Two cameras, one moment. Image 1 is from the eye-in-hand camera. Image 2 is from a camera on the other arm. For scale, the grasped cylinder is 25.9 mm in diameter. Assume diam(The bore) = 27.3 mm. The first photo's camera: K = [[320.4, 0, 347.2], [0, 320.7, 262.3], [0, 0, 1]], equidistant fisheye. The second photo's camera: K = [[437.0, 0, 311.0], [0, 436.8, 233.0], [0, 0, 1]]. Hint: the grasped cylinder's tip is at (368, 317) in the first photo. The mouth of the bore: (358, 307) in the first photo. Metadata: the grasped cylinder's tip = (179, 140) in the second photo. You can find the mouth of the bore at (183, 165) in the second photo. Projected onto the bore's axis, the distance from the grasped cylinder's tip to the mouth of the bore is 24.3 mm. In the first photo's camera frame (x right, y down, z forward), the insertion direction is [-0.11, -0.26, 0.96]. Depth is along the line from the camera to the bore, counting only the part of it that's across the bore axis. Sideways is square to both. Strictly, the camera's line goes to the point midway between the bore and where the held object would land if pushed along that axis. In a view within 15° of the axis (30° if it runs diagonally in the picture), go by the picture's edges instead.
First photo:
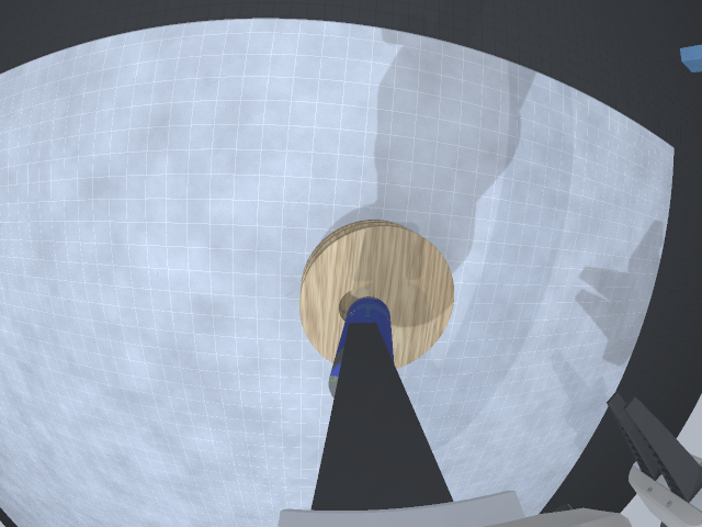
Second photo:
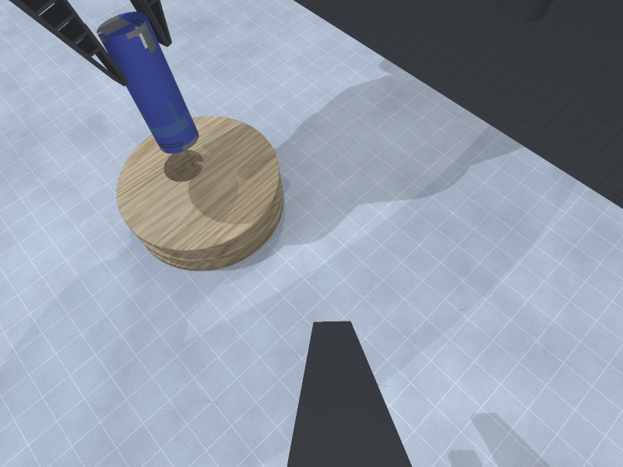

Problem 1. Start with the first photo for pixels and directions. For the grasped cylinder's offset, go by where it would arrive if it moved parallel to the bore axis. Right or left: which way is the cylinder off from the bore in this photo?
It's off to the right.
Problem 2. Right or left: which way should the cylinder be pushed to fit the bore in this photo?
It should be pushed to the left.
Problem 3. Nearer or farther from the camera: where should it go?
farther
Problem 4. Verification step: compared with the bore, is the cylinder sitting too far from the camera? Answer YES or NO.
NO
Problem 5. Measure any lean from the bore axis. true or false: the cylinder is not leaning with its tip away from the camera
false
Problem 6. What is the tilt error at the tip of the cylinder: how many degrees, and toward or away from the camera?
8° away from the camera
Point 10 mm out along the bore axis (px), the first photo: (361, 313)
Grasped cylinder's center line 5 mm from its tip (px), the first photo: (368, 320)
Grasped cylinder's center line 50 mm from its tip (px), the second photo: (143, 67)
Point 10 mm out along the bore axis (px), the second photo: (179, 156)
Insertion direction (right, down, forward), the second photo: [0.05, 0.47, 0.88]
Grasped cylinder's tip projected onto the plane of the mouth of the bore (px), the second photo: (190, 163)
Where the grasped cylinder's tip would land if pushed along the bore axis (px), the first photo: (362, 302)
